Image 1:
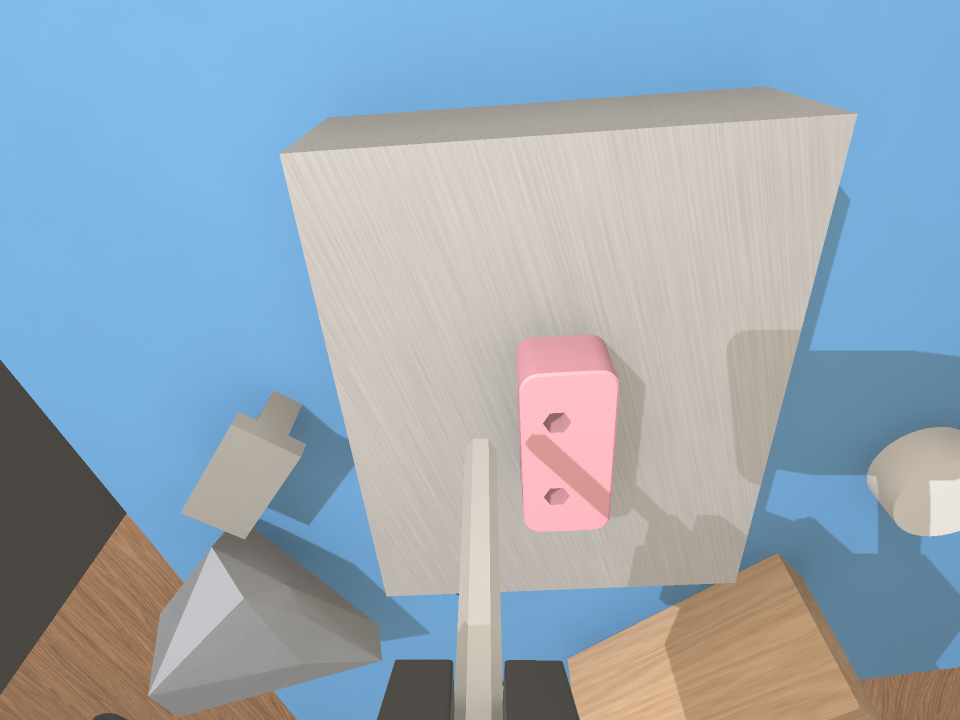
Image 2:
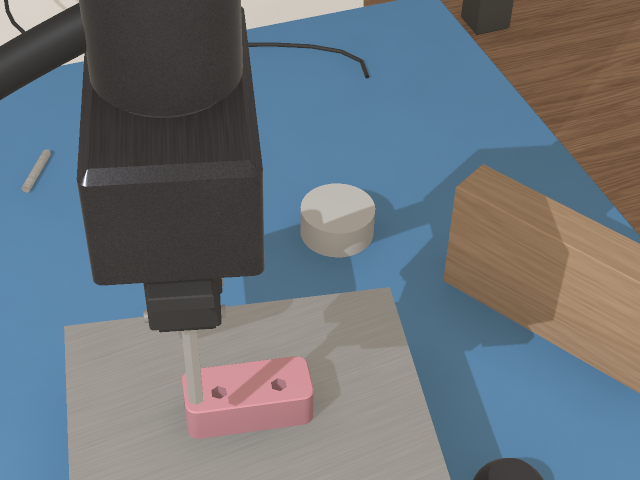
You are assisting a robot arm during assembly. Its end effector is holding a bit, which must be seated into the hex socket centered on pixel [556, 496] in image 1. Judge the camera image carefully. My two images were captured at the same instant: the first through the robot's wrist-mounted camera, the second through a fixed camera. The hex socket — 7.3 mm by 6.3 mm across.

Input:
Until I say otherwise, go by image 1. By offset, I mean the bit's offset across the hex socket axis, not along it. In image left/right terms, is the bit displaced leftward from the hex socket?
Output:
Yes
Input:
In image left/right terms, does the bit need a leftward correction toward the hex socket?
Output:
No
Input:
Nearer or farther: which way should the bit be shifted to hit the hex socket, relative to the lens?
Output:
Farther
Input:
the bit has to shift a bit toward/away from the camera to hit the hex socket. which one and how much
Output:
away, 37.2 mm
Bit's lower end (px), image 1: [480, 447]
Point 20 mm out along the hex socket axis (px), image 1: [565, 555]
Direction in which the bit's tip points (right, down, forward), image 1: [0.01, -0.52, 0.85]
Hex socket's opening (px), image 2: [278, 384]
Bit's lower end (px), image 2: [196, 399]
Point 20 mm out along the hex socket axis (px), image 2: [278, 354]
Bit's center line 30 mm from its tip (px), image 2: [191, 350]
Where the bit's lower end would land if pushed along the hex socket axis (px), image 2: [198, 430]
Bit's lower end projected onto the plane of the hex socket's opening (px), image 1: [481, 392]
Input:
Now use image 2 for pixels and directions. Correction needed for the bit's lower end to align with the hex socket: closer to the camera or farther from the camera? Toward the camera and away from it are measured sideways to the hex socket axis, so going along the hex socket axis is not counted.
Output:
Farther
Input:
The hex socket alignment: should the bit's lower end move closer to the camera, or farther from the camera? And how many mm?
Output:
Farther, 22.1 mm
